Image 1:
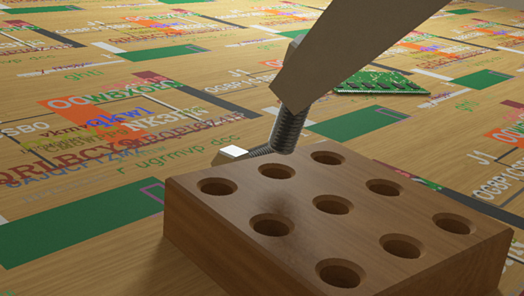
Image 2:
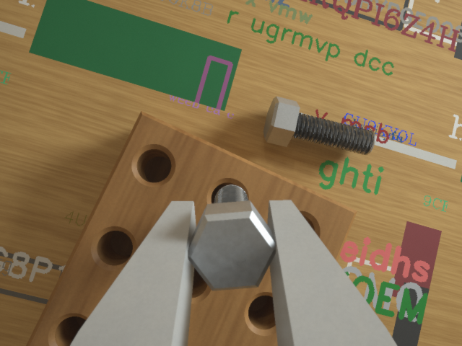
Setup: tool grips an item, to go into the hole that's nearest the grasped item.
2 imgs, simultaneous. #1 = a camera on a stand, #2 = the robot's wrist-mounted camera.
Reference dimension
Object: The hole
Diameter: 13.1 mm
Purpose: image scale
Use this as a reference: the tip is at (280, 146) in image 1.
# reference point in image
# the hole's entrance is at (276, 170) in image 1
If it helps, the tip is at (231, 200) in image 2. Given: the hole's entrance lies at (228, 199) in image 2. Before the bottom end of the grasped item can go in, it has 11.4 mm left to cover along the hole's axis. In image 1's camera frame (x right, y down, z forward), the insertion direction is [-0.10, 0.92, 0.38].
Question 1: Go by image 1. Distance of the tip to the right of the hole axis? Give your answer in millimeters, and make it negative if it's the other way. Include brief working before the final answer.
Tip at (280, 146), hole at (276, 170)
Gap along the axis ≈ 11.4 mm
Pushed straight in, it lands at (277, 171)
Its miss has a component of 1.0 px to the right
Scale that way ≈ 2.33 px/mm
Offset = 1.0 / 2.33 = 0.4 mm
So: 0.4
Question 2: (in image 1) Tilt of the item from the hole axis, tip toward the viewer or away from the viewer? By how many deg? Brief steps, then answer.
If it were straight, the item would be seen about 68° from end-on
It's seen about 57° from end-on
Its tail end leans 68 - 57 = 11° toward the viewer, so its tip points away from the viewer
So: 11° away
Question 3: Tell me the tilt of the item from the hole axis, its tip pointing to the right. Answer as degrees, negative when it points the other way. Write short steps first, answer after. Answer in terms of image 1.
Tip at (280, 146)
10 mm back along its center line: (287, 127)
If it were straight, that would be at (283, 124)
The difference has a component of 4.6 px to the right
At about 2.42 px/mm, that's 4.6 / 2.42 = 1.9 mm
Its tail end leans asin(1.9 / 10) = 11° that way, so its tip points to the left
So: -11
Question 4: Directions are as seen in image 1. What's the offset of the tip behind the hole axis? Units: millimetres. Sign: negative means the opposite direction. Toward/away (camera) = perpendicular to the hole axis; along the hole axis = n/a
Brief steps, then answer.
Tip at (280, 146), hole at (276, 170)
Gap along the axis ≈ 11.4 mm
Pushed straight in, it lands at (277, 171)
Its miss has a component of 0.2 px toward the viewer
Scale that way ≈ 0.97 px/mm
Offset = 0.2 / 0.97 = 0.2 mm
So: -0.2
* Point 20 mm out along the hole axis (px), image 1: (281, 127)
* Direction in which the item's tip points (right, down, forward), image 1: [-0.27, 0.79, 0.56]
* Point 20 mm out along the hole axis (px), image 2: (234, 198)
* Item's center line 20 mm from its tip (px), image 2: (231, 216)
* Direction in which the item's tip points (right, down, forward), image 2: [0.00, -0.18, 0.98]
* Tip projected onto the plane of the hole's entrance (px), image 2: (228, 200)
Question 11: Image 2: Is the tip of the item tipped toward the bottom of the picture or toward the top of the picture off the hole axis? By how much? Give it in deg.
15° up
